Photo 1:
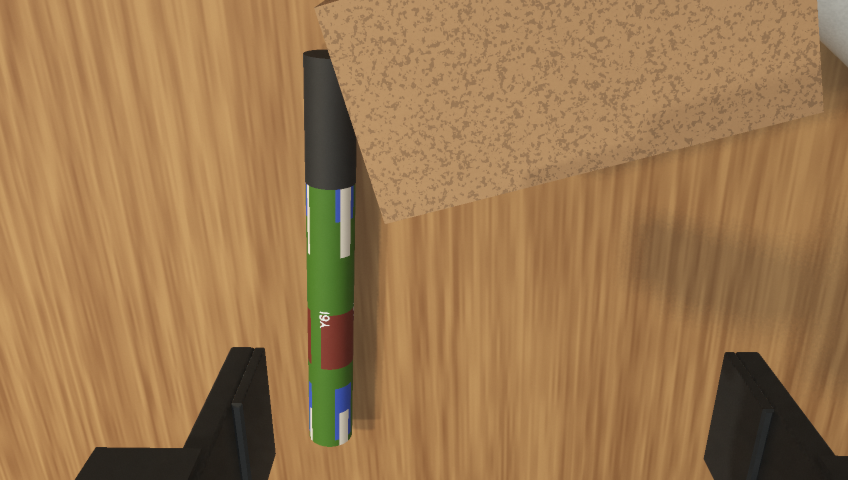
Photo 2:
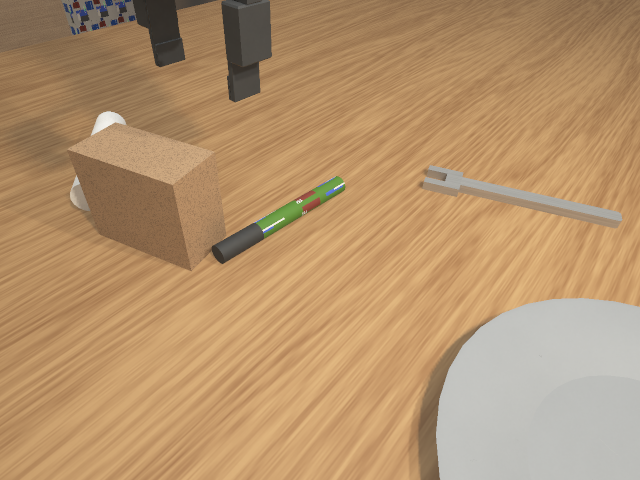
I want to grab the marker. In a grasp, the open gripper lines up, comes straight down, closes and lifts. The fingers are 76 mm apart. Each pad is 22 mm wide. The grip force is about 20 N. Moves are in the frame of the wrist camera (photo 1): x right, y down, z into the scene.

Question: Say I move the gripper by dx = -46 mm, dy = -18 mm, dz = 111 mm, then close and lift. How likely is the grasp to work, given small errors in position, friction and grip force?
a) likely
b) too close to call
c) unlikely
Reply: c

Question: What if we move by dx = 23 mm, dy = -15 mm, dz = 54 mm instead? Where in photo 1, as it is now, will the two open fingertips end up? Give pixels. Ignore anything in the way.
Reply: (408, 292) and (716, 294)

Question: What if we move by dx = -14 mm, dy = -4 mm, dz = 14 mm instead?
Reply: (212, 363) and (608, 367)
